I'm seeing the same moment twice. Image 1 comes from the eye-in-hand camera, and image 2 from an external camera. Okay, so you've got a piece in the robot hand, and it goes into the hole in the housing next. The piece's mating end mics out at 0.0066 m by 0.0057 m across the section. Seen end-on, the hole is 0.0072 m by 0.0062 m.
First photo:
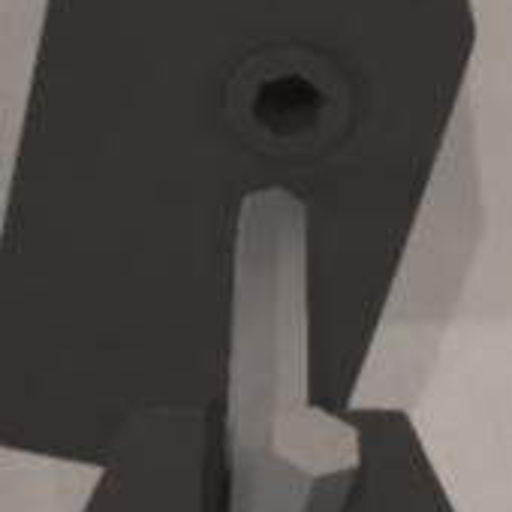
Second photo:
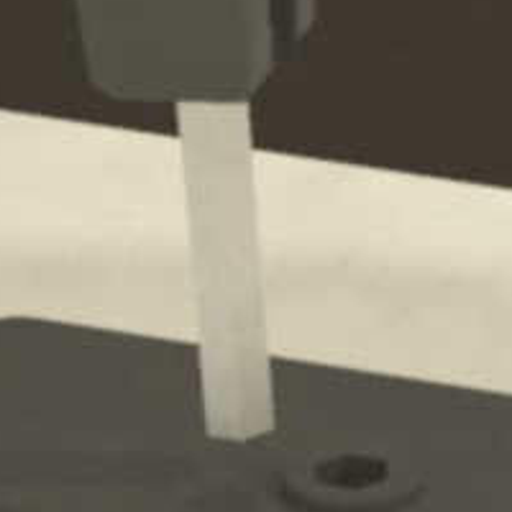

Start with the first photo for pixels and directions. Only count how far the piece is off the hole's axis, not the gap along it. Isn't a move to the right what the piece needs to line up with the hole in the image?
Yes
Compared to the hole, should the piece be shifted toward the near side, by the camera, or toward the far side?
Toward the near side, 10 mm.
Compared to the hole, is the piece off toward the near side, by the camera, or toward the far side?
Toward the far side, 10 mm.
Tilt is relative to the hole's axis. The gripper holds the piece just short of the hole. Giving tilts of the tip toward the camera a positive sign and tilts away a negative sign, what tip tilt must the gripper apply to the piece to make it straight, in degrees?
-2°
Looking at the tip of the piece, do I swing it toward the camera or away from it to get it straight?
Away
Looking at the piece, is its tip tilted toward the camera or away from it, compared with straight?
toward
